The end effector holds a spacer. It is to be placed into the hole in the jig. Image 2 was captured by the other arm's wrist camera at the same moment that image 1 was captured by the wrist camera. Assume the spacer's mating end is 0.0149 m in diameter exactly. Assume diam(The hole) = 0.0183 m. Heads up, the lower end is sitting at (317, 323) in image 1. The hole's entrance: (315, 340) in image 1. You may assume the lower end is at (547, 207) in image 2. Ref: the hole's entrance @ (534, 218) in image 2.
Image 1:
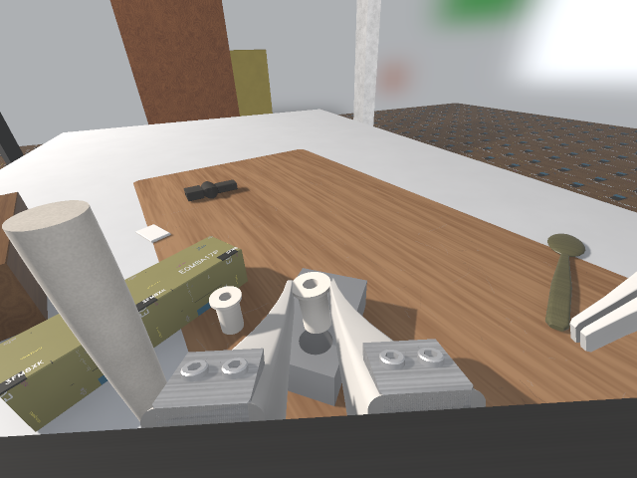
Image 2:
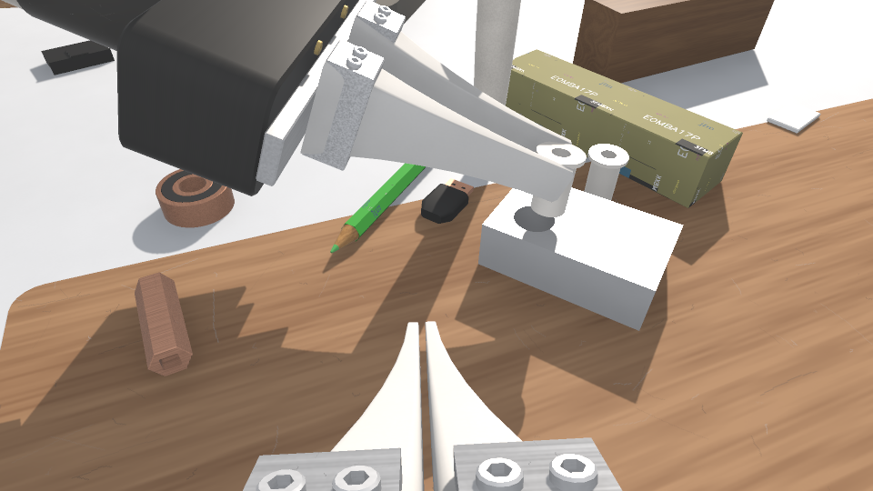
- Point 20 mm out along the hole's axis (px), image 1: (314, 313)
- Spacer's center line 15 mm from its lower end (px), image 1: (313, 301)
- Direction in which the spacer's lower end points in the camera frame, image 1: [0.13, 0.87, 0.48]
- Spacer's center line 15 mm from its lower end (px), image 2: (555, 177)
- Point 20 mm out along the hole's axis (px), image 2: (541, 181)
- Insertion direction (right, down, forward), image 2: [-0.02, 0.74, 0.67]
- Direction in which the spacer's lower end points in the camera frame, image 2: [-0.08, 0.80, 0.59]
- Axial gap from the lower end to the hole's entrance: 0.79 cm
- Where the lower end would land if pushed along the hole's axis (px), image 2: (545, 221)
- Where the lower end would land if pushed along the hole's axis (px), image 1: (318, 333)
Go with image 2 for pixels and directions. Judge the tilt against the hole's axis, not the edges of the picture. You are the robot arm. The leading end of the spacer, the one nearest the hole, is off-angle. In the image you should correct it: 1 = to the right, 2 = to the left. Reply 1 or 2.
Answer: 1
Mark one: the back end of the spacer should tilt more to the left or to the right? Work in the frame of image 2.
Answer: left
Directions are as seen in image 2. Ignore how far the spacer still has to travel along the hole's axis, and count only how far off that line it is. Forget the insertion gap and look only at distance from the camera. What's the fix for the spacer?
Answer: Move it away from the camera.
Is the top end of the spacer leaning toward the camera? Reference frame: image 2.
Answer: No
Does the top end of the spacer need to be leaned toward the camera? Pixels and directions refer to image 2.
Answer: Yes
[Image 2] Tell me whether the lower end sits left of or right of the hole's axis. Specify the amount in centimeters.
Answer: 0.49 cm right
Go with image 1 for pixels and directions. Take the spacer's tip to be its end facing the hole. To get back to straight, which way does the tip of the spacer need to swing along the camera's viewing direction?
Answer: Away from the camera
